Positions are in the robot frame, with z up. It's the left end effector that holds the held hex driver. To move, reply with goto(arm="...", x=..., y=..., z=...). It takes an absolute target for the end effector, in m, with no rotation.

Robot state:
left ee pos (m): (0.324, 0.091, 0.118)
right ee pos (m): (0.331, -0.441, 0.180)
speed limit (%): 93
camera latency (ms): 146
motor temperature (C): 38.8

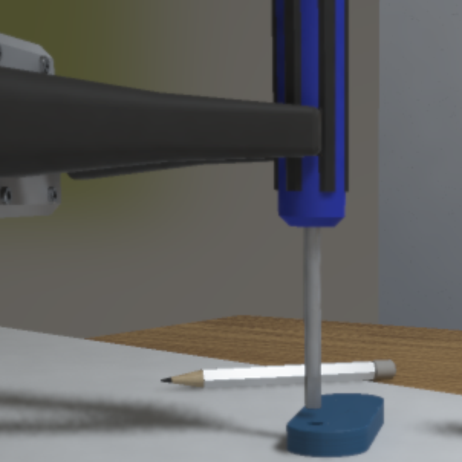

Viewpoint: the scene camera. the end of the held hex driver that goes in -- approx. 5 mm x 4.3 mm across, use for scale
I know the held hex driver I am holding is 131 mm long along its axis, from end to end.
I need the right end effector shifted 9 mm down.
goto(arm="right", x=0.331, y=-0.441, z=0.171)
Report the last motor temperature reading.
38.8 C
